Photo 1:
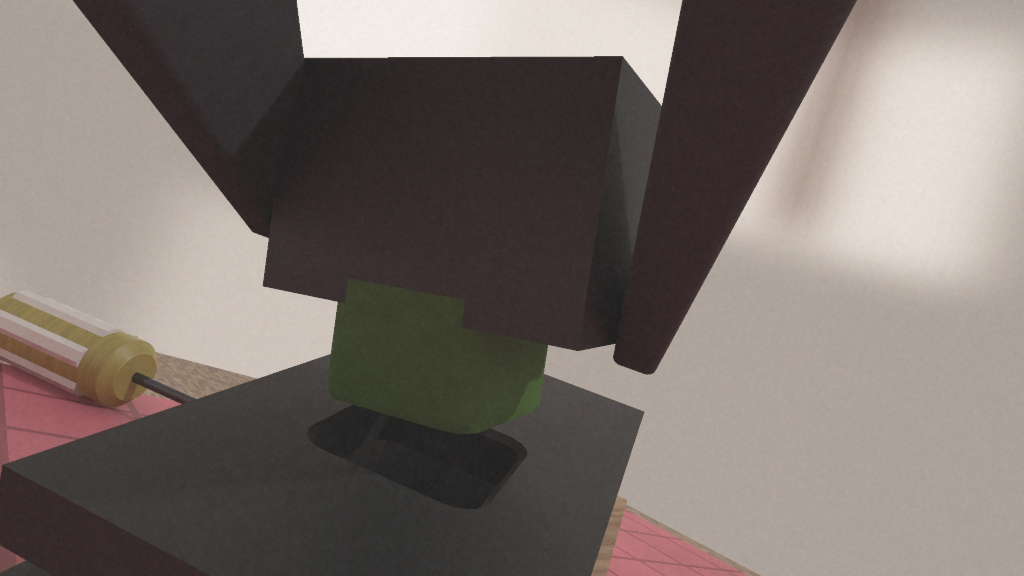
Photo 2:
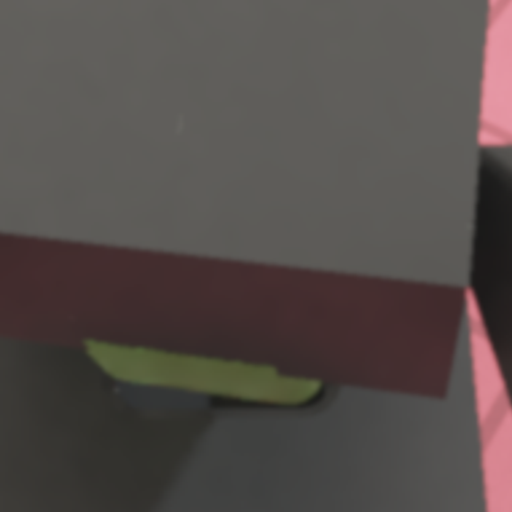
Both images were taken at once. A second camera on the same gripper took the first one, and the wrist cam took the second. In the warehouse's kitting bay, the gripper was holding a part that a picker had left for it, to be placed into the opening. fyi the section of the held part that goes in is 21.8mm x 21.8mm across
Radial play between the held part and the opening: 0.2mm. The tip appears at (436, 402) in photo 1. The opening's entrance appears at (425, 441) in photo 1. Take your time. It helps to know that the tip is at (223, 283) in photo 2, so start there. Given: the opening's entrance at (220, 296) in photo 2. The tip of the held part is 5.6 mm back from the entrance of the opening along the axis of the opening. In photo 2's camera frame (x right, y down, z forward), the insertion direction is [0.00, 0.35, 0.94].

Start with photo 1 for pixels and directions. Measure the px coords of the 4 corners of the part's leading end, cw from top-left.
(320, 395), (415, 377), (540, 409), (466, 437)
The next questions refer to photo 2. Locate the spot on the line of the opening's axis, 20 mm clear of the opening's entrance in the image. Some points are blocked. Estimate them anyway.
(228, 245)
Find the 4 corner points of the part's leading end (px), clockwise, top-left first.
(141, 176), (342, 196), (315, 404), (100, 373)
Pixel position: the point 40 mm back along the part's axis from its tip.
(138, 93)
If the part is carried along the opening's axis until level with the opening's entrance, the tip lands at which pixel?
(221, 296)
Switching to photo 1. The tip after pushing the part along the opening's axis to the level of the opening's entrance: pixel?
(425, 441)
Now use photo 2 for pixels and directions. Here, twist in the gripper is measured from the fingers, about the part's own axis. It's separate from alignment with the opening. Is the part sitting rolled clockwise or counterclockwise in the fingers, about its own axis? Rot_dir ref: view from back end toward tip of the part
clockwise
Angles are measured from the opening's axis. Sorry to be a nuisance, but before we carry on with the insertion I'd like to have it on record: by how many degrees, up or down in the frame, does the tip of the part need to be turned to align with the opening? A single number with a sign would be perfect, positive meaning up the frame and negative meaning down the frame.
+5°
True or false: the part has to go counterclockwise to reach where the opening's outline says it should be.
True.
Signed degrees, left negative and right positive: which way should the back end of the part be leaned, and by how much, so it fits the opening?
+10°
